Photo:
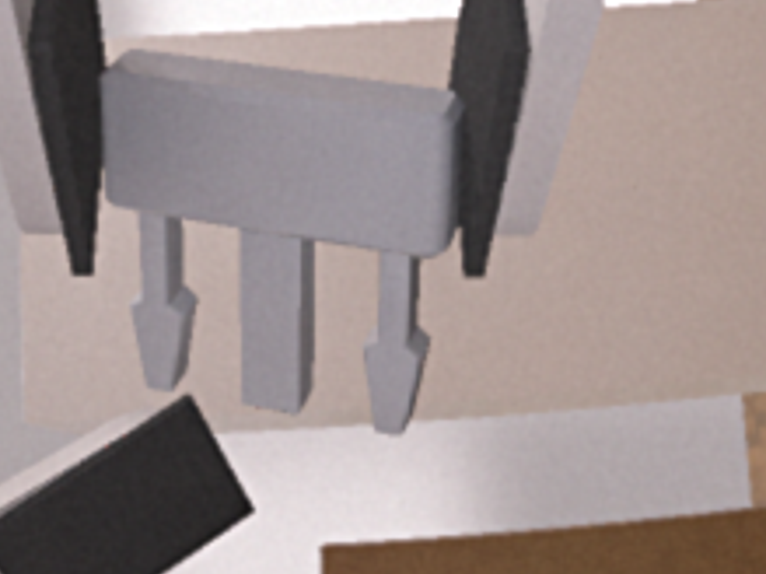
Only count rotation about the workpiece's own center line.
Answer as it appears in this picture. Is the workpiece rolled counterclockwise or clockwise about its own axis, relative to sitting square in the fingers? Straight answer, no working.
clockwise

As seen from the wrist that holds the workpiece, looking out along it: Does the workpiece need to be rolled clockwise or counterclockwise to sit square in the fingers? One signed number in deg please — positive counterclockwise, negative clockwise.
18

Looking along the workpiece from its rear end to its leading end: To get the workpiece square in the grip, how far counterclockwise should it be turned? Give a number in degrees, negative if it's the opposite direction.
18

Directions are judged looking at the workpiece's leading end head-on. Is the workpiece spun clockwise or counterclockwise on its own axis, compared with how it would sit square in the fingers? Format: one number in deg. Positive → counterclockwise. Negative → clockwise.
18
